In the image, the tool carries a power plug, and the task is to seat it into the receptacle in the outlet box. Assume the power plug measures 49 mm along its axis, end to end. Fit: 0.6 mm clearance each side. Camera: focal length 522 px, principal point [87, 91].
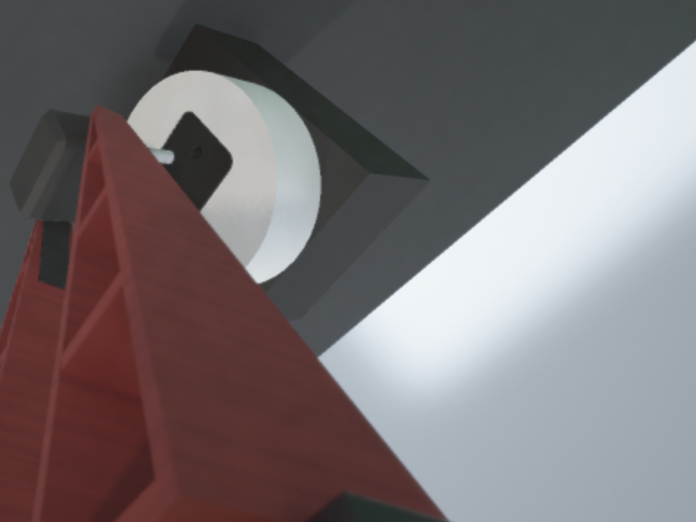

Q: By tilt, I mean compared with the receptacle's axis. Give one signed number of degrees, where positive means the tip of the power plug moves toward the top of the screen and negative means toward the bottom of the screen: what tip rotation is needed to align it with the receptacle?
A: 2
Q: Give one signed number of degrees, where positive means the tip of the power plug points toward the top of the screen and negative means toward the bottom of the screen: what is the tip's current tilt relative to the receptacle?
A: -2
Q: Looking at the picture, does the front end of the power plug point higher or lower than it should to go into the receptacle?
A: lower
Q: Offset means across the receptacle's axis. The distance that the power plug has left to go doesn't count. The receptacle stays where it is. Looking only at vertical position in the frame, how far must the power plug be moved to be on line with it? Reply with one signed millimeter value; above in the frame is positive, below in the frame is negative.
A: +3.0 mm
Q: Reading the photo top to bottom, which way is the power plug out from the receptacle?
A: Toward the bottom
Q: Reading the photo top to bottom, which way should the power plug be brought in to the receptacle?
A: Toward the top
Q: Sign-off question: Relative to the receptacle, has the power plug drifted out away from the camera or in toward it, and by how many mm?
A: In toward the camera, 7.3 mm
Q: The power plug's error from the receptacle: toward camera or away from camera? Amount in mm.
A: Toward camera, 7.3 mm.
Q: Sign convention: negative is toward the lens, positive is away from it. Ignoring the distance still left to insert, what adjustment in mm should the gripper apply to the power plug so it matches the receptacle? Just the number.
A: 7.3
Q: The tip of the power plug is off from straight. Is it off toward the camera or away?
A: toward
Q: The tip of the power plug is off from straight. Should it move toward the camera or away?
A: away
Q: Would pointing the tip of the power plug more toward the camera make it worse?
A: Yes
